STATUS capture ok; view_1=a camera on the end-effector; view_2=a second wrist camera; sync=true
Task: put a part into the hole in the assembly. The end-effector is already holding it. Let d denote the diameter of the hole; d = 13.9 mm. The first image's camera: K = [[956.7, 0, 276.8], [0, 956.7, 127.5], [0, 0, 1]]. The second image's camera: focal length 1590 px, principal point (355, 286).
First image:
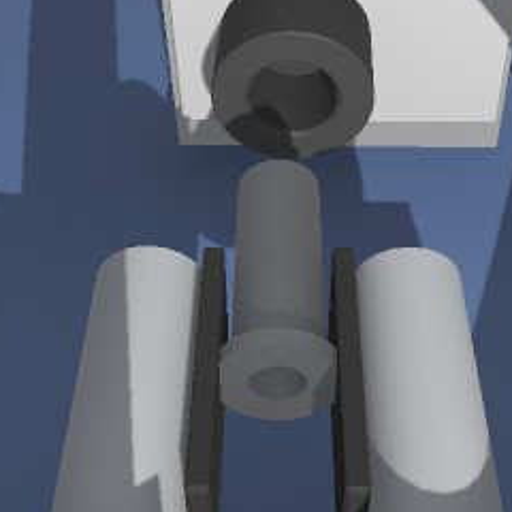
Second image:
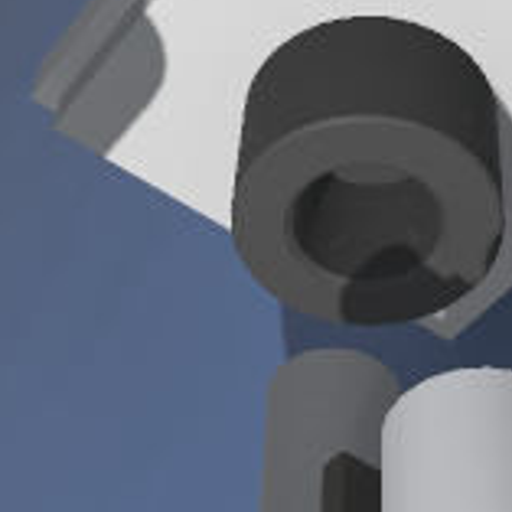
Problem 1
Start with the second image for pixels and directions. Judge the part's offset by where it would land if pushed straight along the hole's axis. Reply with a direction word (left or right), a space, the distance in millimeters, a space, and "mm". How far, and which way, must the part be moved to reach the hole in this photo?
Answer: right 2 mm
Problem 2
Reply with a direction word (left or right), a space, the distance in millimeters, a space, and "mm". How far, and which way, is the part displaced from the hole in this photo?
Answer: left 2 mm
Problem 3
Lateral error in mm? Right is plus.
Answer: -2 mm
